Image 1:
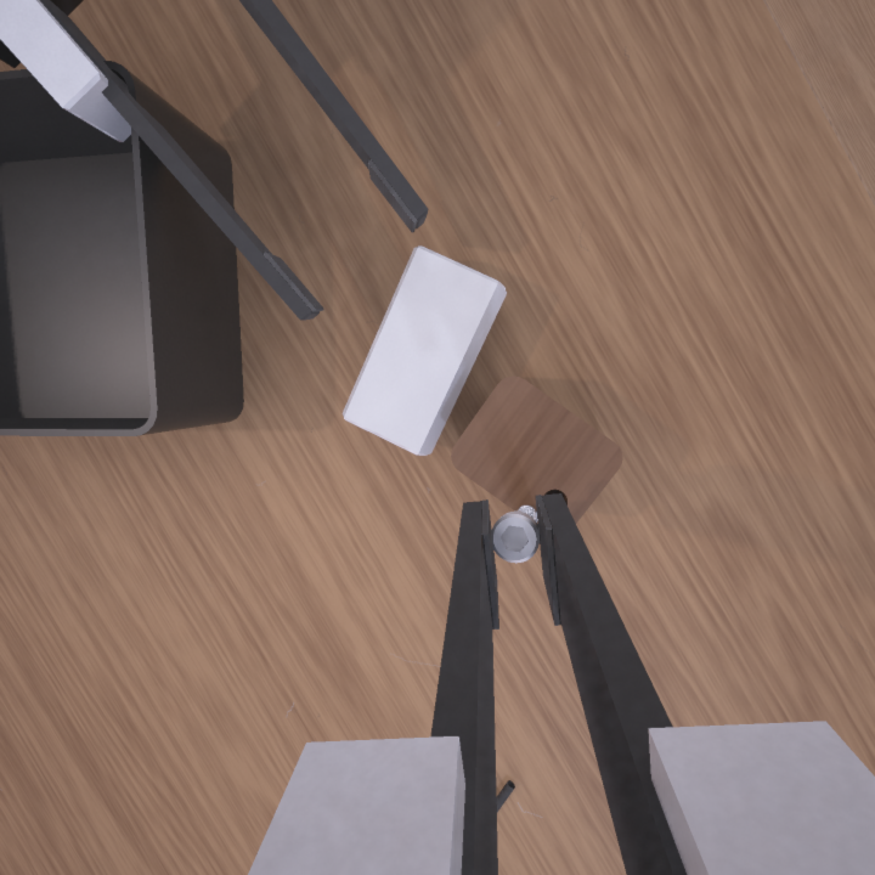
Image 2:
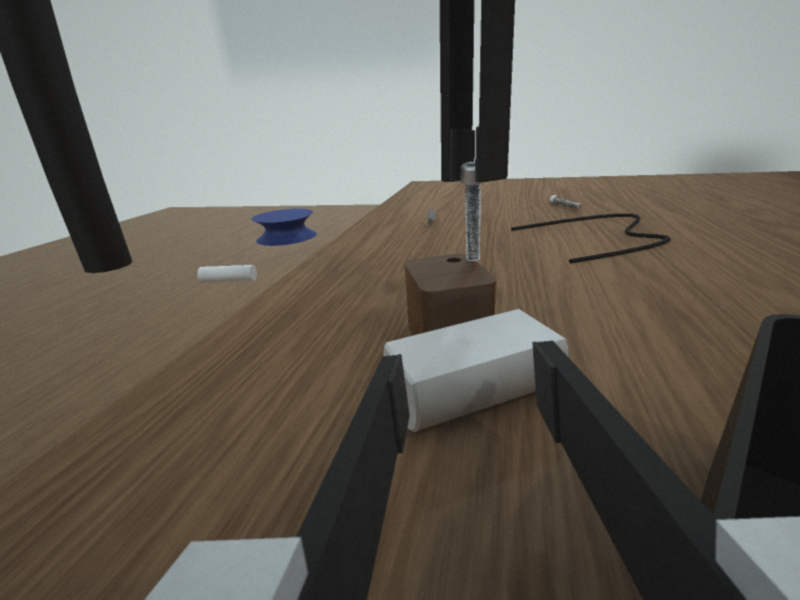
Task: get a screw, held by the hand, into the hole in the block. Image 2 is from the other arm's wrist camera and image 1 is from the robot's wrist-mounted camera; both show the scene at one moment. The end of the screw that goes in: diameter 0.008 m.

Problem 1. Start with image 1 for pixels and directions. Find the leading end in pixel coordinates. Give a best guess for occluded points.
[526, 516]
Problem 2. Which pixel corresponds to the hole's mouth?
[554, 501]
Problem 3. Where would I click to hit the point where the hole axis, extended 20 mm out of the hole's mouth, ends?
[560, 516]
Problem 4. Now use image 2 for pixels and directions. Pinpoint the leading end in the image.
[473, 258]
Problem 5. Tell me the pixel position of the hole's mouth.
[453, 260]
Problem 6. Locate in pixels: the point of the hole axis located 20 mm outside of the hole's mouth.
[453, 226]
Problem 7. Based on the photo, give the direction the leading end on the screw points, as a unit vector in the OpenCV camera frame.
[0.09, 0.82, 0.57]
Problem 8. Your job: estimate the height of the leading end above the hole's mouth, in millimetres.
1.3
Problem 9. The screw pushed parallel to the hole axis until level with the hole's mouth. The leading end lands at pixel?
[473, 260]
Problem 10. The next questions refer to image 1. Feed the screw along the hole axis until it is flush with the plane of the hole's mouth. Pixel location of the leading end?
[526, 515]
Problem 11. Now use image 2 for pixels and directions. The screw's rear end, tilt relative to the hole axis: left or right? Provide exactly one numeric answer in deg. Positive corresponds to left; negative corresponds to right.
1
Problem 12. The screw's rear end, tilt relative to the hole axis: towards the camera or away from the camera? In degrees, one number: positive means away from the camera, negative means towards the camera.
-10
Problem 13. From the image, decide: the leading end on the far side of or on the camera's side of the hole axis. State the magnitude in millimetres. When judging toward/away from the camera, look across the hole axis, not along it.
1.4 mm to the camera's side
